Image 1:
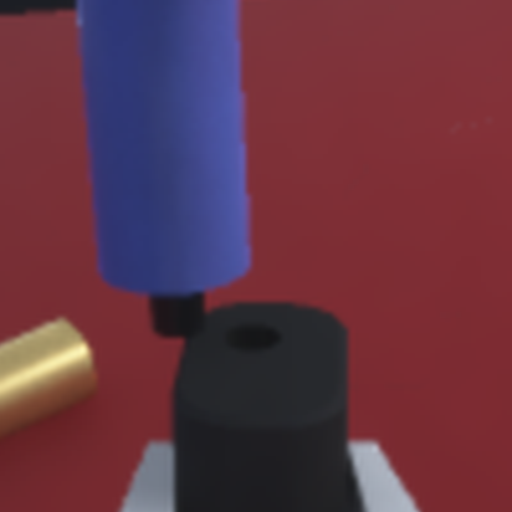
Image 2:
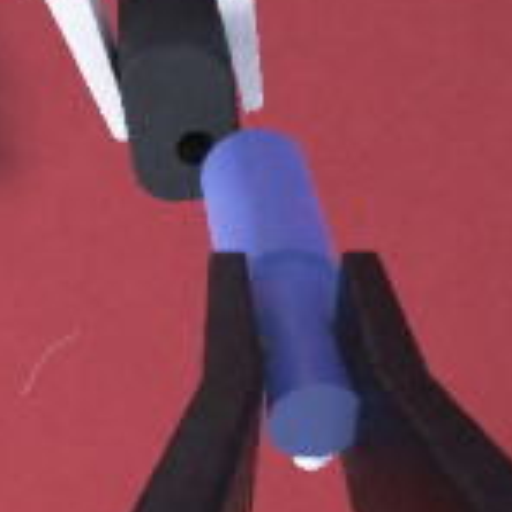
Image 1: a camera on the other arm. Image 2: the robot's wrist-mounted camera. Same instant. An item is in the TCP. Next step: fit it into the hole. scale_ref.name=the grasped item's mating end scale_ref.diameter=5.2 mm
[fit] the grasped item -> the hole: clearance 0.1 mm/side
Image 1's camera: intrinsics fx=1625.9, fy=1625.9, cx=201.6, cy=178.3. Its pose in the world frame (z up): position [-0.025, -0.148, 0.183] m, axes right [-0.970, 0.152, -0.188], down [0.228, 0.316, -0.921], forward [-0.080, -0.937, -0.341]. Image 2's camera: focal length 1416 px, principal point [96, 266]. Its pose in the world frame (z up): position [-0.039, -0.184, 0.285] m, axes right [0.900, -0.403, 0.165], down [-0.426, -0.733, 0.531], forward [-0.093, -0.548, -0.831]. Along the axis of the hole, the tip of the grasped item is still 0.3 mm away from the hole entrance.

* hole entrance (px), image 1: [251, 337]
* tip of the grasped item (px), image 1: [178, 327]
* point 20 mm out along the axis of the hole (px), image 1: [250, 133]
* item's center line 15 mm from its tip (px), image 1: [168, 176]
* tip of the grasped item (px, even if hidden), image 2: [247, 149]
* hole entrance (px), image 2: [196, 148]
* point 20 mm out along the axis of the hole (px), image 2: [205, 230]
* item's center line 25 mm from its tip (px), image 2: [274, 255]
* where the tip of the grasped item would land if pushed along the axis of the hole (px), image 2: [247, 148]
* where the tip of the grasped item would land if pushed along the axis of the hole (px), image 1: [178, 329]

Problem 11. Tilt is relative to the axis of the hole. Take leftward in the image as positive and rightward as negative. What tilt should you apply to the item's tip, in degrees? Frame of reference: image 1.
2°

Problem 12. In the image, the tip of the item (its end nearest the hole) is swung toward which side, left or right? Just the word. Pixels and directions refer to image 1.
right

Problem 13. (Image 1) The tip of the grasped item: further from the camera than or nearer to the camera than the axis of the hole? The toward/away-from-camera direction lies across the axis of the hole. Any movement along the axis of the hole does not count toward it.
further

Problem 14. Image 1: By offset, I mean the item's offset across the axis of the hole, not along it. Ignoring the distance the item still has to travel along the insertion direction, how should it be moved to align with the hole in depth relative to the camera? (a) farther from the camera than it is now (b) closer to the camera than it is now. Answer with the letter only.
b

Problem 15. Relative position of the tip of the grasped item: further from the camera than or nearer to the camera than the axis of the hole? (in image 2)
further
